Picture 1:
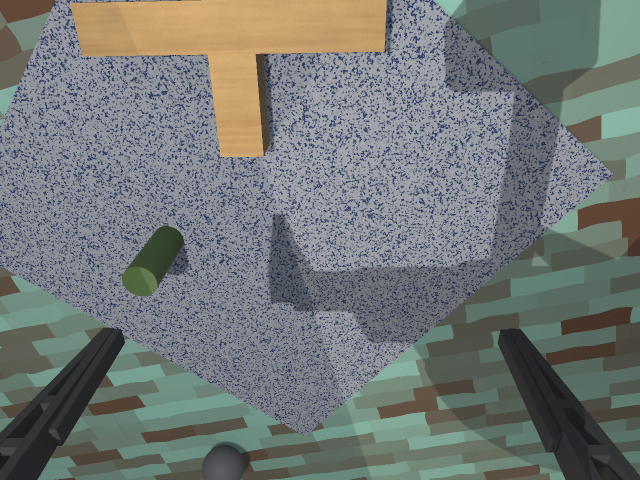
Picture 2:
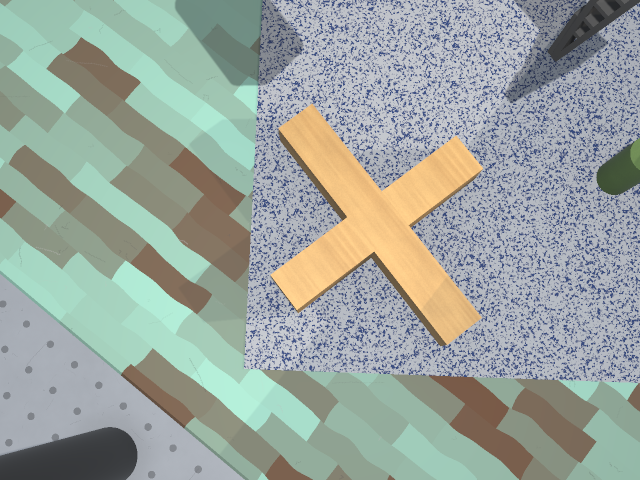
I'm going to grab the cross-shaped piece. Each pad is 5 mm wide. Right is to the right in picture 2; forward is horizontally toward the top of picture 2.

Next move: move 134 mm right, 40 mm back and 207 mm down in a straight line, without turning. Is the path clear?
No.
